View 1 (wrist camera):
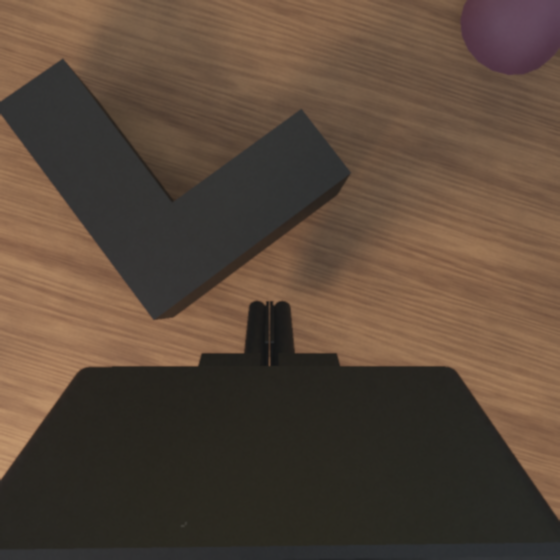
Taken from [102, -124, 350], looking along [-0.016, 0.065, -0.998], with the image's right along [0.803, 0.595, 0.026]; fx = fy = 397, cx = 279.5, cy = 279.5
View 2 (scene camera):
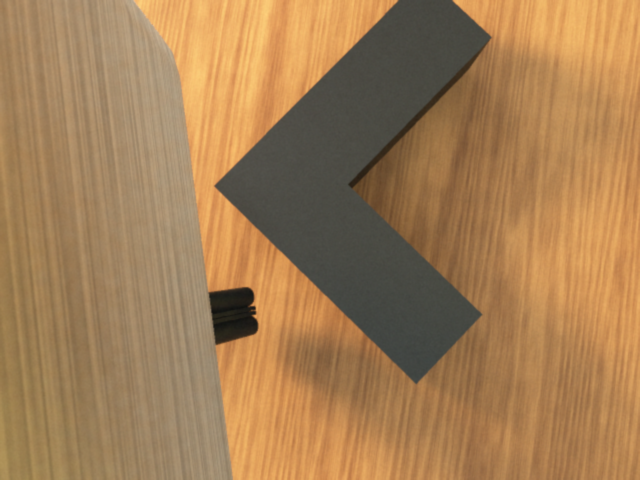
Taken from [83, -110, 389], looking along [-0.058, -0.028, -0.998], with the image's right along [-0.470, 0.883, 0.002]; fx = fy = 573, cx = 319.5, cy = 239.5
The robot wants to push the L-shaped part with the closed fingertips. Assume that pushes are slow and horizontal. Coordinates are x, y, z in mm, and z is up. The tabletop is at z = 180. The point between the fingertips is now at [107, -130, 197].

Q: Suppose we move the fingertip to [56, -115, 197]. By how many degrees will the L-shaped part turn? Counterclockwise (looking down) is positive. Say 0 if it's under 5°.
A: 0
